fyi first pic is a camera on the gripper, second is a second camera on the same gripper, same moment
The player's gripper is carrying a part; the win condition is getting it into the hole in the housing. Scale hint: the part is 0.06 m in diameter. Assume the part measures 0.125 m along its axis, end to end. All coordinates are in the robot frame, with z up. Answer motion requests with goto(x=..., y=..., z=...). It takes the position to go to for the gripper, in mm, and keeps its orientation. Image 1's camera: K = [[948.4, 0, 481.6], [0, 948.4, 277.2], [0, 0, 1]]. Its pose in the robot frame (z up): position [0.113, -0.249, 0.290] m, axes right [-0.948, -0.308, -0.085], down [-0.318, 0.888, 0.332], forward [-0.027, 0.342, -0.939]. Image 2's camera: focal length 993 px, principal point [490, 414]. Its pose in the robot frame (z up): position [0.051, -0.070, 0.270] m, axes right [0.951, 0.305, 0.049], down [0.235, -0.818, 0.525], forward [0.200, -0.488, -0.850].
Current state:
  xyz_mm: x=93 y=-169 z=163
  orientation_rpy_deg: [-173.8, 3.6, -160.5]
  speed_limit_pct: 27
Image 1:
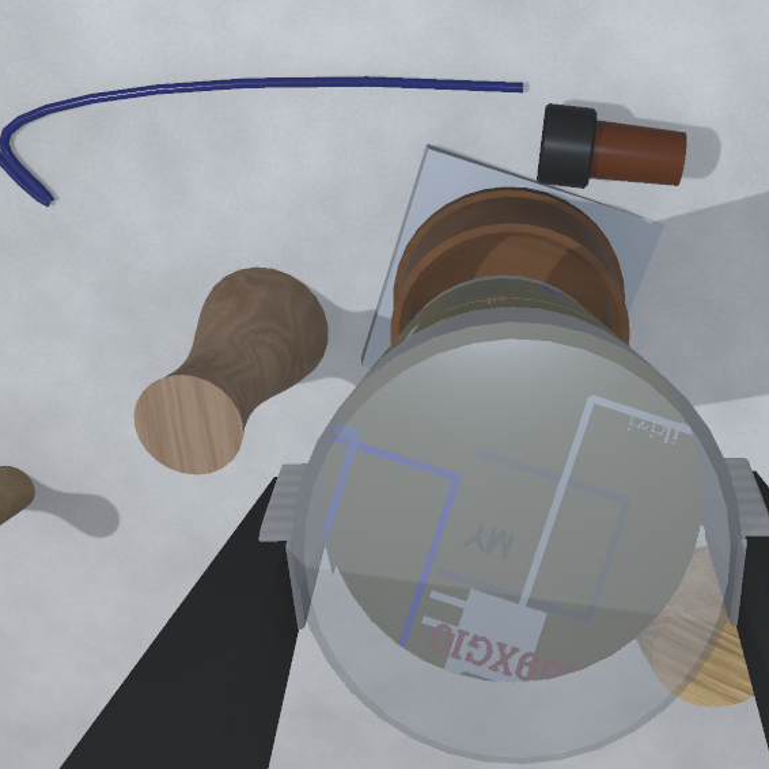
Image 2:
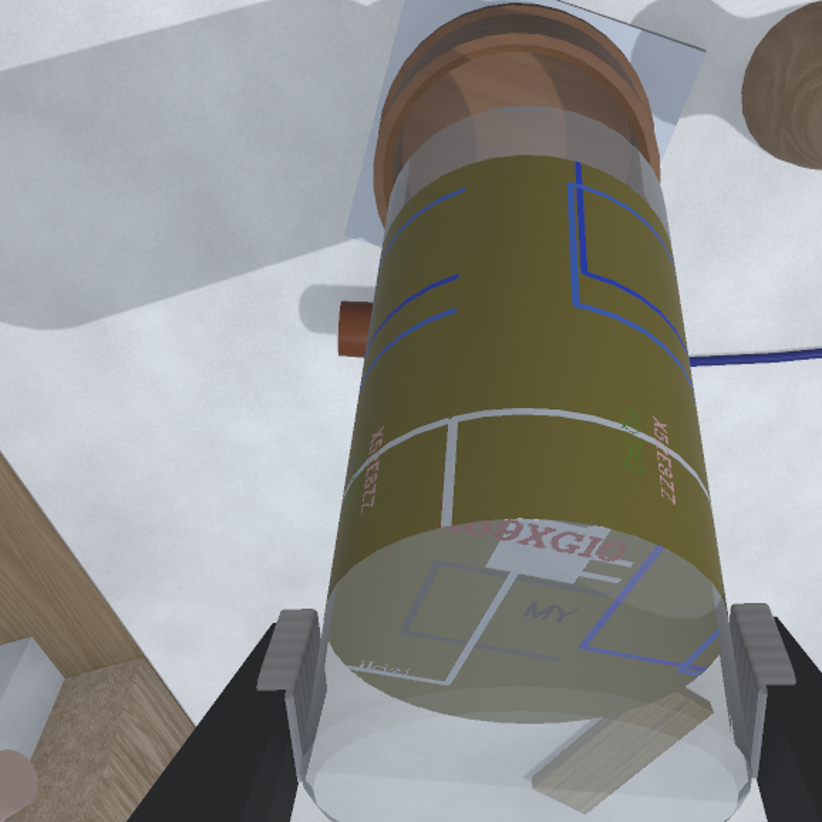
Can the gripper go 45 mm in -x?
goto(x=48, y=-169, z=163)
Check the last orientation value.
[-173.8, 3.6, -160.5]
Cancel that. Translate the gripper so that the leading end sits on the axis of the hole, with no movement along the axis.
goto(x=91, y=-170, z=163)
